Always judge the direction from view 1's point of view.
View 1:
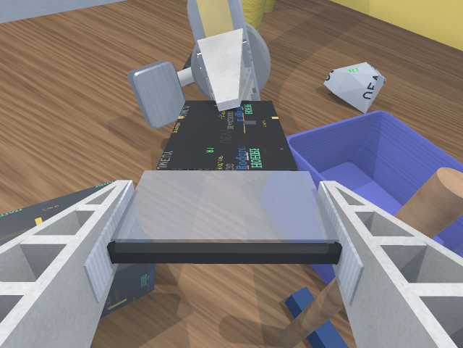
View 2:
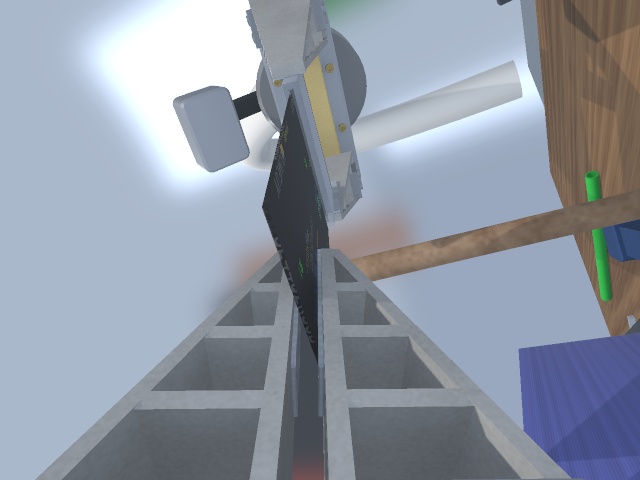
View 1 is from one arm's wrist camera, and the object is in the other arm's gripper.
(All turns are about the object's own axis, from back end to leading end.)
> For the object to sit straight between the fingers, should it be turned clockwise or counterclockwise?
Counterclockwise

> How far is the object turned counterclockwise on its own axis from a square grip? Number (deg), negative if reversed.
-13.9

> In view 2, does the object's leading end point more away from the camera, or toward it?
Away
